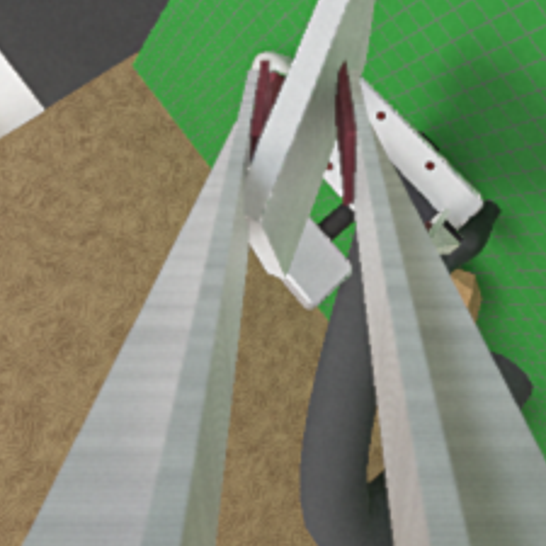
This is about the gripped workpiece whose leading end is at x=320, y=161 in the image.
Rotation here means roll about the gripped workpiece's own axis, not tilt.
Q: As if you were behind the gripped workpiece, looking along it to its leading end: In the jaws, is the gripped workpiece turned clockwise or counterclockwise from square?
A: clockwise
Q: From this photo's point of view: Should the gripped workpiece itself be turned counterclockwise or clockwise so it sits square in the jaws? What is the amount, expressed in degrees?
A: counterclockwise, 21°
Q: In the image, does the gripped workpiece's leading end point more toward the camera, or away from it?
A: away
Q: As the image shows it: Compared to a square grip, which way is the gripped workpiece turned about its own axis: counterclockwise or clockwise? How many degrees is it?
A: clockwise, 21°
